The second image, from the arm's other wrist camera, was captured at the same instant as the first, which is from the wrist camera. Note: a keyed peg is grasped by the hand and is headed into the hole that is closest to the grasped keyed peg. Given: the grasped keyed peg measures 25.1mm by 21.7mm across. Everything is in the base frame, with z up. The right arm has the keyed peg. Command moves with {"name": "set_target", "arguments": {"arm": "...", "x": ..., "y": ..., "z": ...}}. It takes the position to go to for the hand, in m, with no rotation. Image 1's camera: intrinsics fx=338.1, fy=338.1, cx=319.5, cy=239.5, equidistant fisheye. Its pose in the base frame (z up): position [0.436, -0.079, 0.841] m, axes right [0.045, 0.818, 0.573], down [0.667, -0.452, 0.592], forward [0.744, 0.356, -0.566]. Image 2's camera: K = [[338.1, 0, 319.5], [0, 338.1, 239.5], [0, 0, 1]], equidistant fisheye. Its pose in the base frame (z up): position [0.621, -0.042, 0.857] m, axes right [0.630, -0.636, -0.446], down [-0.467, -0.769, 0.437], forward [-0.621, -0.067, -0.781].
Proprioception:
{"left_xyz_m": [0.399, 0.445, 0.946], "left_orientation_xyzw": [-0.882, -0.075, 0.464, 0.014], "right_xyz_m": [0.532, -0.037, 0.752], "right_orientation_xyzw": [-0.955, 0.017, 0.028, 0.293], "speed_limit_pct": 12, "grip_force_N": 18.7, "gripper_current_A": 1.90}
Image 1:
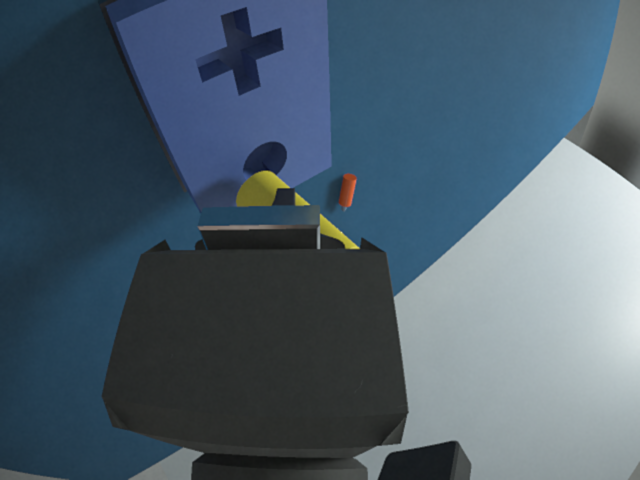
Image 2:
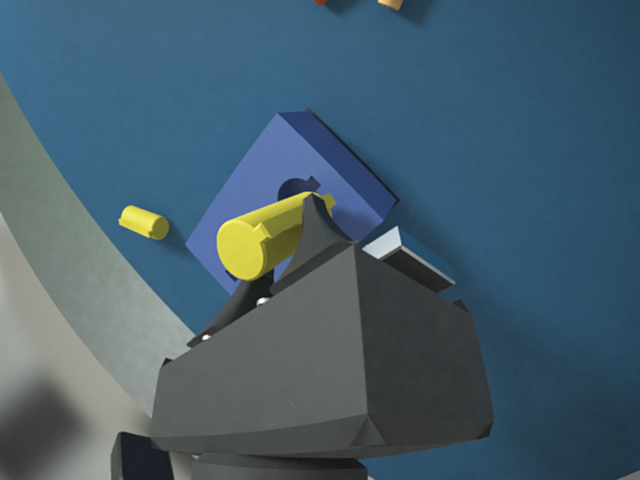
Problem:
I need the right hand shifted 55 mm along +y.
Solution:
{"name": "set_target", "arguments": {"arm": "right", "x": 0.532, "y": 0.018, "z": 0.752}}
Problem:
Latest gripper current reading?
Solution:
1.90 A
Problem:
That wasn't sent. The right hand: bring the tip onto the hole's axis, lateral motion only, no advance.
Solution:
{"name": "set_target", "arguments": {"arm": "right", "x": 0.527, "y": -0.027, "z": 0.753}}
